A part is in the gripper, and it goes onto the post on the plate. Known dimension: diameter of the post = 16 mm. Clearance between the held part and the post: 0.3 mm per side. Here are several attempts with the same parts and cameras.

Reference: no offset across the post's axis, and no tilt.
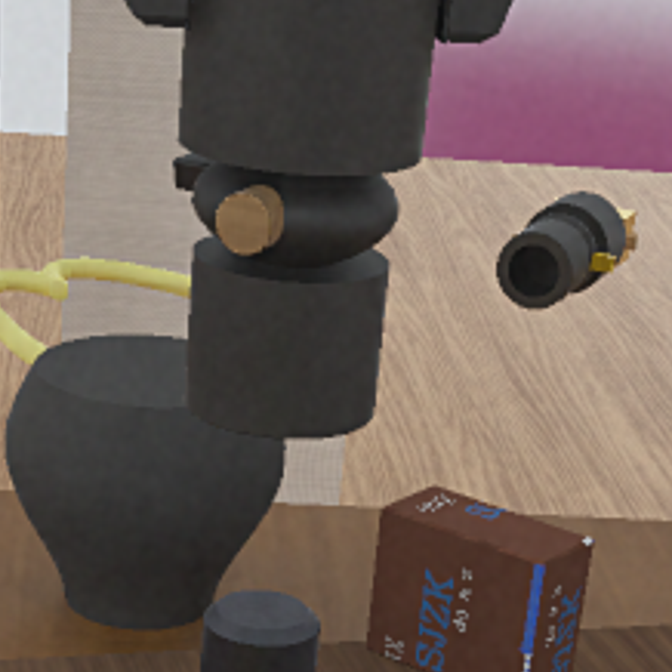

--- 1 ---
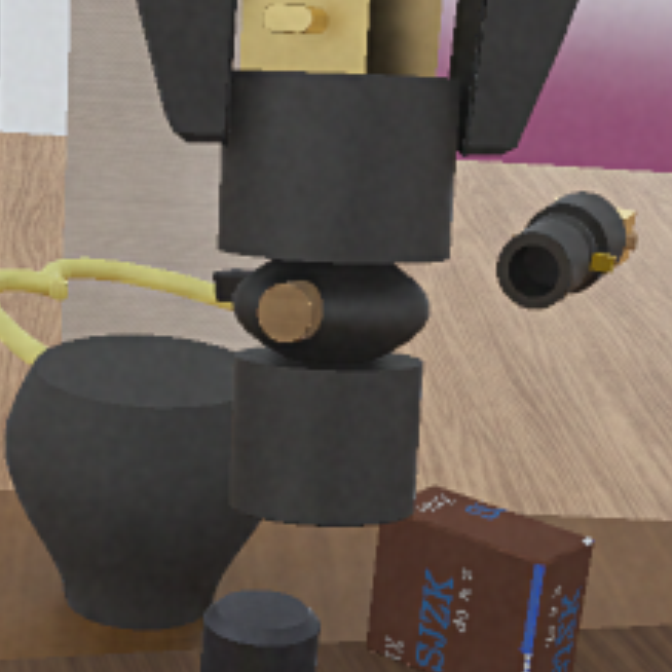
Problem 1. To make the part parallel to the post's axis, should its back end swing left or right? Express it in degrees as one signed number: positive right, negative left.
2
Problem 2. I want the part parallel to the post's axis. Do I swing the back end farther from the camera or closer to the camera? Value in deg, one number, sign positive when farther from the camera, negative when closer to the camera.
-10
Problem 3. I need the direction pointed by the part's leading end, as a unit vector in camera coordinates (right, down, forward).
[-0.04, 0.96, 0.29]
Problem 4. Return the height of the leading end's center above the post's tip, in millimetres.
15.0

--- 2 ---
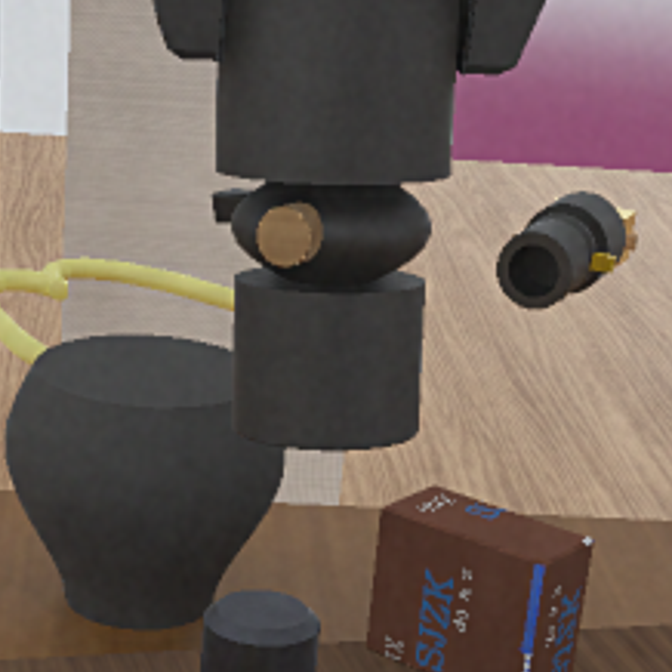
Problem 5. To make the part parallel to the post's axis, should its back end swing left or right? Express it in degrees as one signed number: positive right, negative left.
3
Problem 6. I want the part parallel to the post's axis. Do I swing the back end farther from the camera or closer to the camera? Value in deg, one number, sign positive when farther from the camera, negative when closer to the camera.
-7
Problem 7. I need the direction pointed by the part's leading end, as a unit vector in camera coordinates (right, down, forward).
[-0.02, 0.94, 0.35]
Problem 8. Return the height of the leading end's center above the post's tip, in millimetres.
24.6

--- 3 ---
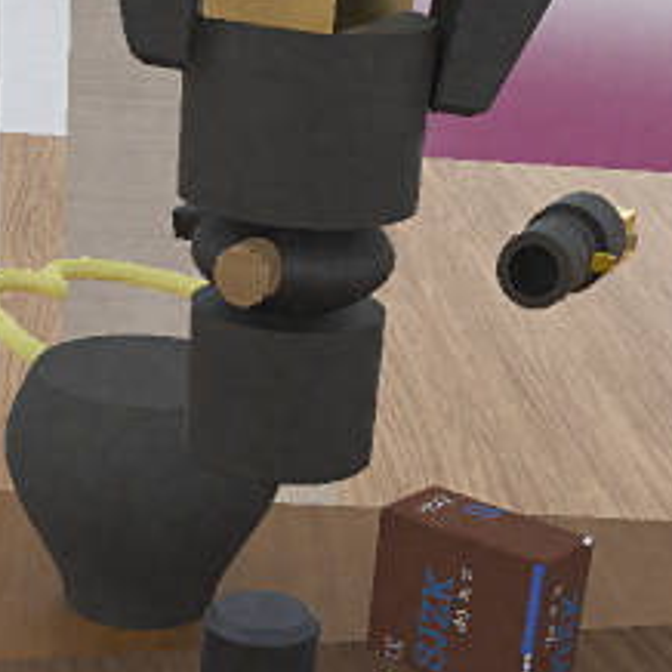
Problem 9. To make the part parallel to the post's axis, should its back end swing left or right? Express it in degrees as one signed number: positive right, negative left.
0
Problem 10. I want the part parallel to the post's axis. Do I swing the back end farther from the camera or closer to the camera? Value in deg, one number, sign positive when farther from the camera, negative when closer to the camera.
0
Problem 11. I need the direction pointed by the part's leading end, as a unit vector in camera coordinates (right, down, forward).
[-0.07, 0.89, 0.46]
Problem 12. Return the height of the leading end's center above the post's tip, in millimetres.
22.7

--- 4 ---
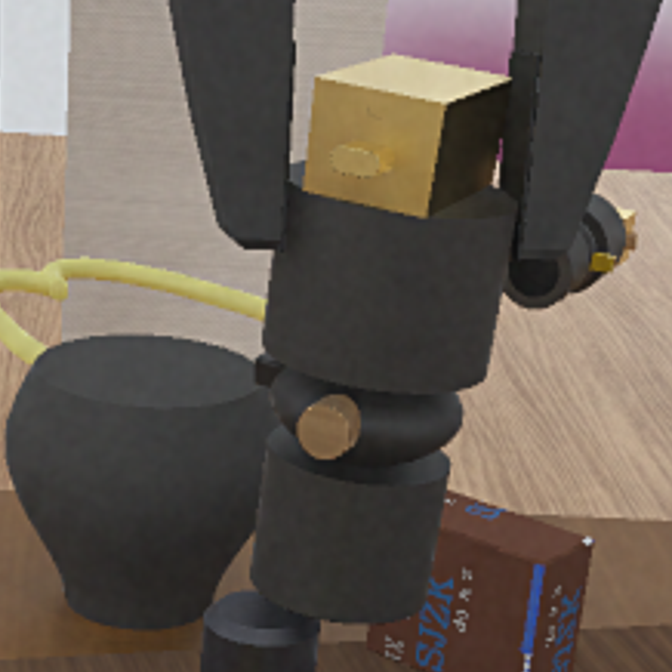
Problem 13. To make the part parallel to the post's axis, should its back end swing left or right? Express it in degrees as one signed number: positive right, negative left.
-3
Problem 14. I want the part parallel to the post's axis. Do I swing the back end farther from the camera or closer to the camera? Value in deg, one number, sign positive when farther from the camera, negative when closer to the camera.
-1
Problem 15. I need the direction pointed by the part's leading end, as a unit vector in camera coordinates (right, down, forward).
[-0.13, 0.88, 0.45]
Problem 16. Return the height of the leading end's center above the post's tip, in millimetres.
2.0

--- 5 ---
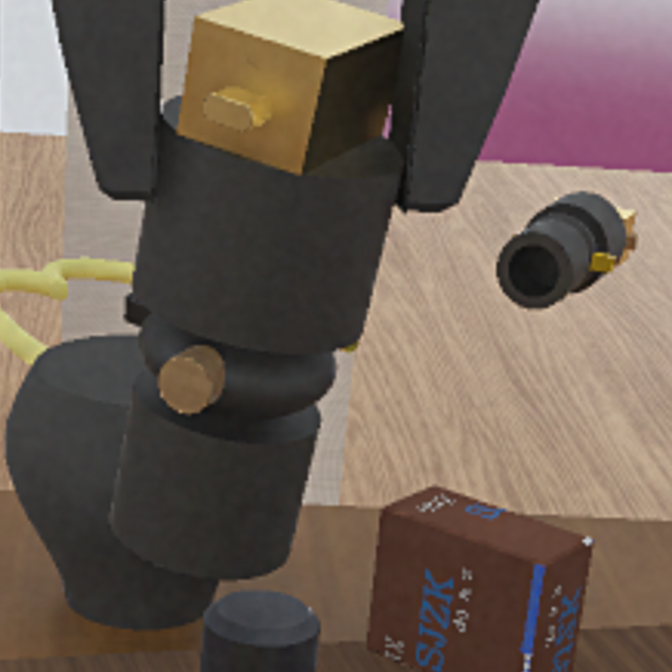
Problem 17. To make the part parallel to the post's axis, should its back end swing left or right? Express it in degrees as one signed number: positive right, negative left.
-7
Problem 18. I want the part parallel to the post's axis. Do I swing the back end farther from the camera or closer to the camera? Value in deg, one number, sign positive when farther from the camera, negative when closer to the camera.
4
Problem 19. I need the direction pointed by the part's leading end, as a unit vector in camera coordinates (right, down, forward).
[-0.20, 0.83, 0.52]
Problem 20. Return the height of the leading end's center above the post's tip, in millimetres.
9.6

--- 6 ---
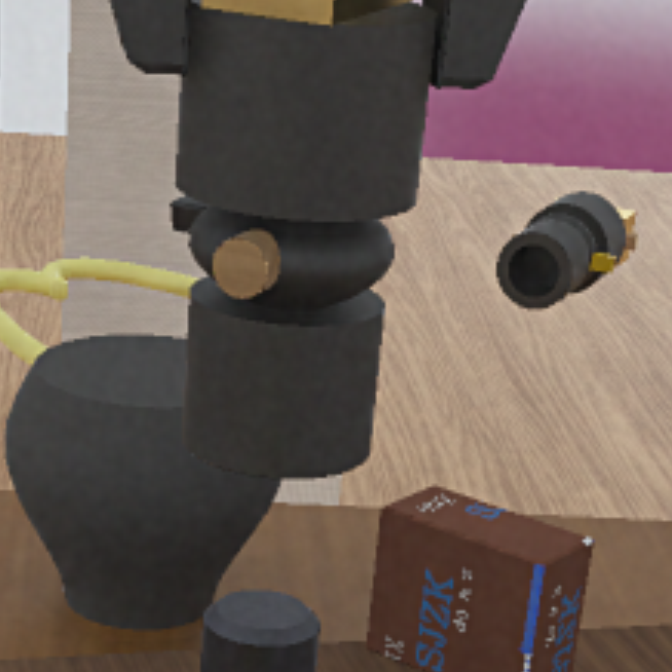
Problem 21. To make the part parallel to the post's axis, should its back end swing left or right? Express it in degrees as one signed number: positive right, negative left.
0
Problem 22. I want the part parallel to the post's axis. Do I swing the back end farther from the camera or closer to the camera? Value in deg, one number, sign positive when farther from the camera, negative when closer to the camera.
0
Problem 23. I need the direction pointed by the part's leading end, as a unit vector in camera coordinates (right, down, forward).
[-0.07, 0.89, 0.46]
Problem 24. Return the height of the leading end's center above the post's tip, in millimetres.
23.7

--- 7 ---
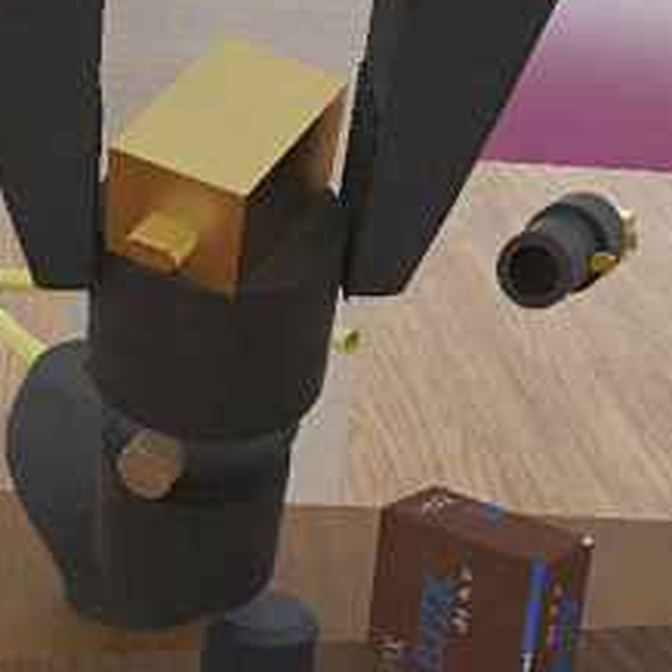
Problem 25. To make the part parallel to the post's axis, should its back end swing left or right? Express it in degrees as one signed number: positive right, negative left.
-2
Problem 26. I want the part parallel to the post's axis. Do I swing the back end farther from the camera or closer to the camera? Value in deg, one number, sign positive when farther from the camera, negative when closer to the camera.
21
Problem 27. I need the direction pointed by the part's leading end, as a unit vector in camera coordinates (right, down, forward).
[-0.11, 0.66, 0.74]
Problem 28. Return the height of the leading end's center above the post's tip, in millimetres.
5.5
